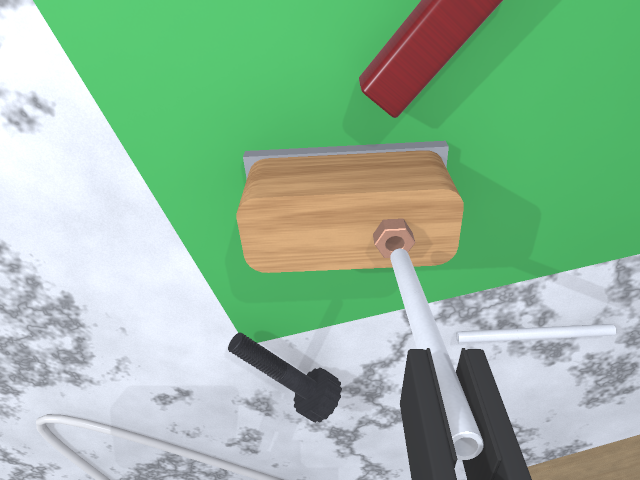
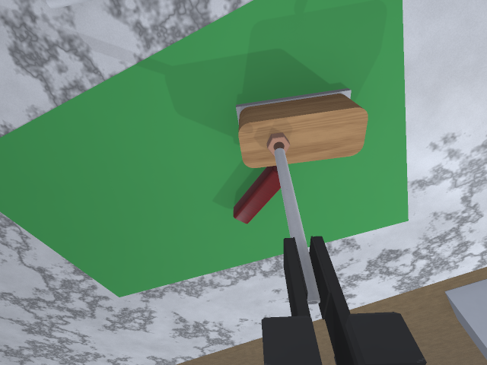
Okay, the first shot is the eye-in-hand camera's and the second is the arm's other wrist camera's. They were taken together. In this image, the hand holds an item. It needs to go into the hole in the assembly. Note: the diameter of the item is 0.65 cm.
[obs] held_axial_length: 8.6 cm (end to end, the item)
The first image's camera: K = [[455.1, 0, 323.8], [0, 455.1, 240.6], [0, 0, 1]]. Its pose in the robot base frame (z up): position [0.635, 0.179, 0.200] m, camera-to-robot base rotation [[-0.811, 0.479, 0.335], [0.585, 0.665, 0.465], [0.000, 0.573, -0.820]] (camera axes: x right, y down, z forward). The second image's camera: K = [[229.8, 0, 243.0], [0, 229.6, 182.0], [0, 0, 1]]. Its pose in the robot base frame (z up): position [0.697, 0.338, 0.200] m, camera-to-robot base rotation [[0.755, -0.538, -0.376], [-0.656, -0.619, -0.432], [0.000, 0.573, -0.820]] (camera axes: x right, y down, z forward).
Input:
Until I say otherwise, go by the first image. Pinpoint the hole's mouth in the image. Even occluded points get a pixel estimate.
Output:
(395, 244)
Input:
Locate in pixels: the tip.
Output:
(399, 257)
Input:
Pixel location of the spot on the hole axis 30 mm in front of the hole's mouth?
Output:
(407, 299)
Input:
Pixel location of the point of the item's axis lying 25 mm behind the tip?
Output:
(410, 289)
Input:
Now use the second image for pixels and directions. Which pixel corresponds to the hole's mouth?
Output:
(278, 146)
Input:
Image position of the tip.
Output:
(279, 152)
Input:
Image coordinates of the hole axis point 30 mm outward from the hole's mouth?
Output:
(285, 171)
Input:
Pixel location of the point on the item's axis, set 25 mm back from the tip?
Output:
(285, 182)
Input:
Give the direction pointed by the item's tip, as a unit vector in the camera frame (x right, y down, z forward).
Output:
[-0.04, -0.75, 0.66]
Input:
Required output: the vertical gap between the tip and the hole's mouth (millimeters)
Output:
7.6
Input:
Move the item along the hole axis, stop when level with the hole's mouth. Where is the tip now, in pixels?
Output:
(277, 146)
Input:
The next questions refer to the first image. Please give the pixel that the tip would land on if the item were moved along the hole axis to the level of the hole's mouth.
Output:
(396, 244)
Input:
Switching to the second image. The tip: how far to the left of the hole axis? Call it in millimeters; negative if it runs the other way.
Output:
0.6
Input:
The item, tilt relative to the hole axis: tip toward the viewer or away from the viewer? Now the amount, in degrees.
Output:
14° toward
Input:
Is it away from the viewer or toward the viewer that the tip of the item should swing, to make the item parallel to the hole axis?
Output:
Away
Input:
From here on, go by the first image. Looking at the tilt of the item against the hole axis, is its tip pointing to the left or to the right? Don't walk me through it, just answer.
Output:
Left
